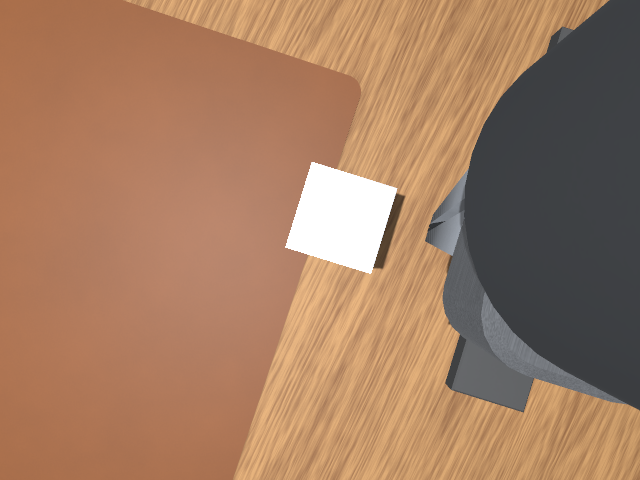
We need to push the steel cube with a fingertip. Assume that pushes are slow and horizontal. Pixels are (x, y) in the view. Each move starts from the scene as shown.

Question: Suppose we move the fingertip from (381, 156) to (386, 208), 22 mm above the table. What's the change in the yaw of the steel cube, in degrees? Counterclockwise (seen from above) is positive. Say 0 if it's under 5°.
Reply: -27

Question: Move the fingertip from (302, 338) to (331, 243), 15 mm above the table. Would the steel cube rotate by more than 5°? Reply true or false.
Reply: false

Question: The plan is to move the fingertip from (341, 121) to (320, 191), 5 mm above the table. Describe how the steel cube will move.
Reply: It slides, and turns counterclockwise by about 10° (seen from above).

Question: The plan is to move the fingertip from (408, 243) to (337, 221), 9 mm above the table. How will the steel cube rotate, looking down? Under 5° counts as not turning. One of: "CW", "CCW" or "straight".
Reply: straight

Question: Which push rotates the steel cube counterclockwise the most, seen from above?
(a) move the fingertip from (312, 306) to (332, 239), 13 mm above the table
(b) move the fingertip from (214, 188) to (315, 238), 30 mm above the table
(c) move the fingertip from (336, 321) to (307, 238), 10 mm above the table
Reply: (b)

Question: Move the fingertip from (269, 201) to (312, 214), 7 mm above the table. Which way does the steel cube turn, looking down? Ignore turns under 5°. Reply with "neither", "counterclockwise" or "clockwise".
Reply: neither

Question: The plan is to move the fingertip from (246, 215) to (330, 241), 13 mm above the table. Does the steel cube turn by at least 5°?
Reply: Yes.
